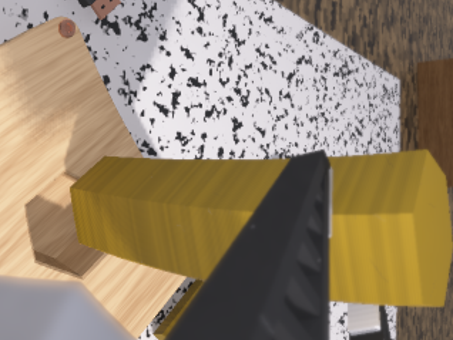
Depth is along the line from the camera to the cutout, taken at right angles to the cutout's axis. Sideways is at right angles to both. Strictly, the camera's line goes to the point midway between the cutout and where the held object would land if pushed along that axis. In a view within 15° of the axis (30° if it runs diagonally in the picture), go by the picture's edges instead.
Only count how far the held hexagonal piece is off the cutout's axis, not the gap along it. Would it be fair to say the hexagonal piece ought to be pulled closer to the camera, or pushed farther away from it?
pulled

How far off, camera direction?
8.7 mm too far from the camera.

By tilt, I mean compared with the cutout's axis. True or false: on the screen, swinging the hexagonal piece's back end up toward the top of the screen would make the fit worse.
True

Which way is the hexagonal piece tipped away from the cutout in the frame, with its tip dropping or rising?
dropping

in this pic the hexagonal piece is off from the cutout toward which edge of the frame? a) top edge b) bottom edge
a

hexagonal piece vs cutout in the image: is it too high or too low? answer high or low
high

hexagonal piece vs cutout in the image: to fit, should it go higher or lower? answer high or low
low

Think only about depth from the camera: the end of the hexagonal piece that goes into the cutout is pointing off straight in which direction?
Toward the camera
